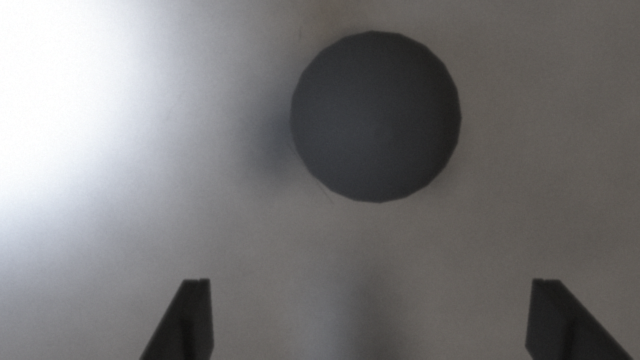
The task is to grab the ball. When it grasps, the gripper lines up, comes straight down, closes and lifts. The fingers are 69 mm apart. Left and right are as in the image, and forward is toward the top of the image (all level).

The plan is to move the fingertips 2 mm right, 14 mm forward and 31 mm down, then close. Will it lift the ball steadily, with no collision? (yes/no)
no

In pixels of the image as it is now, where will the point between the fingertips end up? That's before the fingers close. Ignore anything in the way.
(368, 206)
